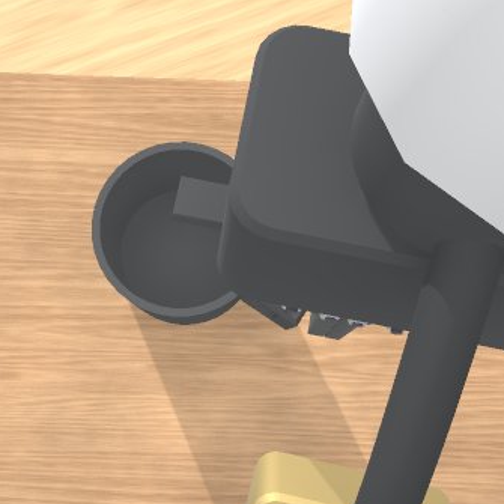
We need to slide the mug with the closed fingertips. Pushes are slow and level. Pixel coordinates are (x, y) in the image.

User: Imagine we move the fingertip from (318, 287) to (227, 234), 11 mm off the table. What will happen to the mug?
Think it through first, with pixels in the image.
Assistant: In the image, it goes mostly left.
The center of mass is at (193, 251). Projected to the push's height, it's at (194, 257).
The push's line passes above the center of mass.
Pushing left, above the center of mass, turns it counterclockwise.
Answer: It slides, and turns counterclockwise by about 30° (seen from above).
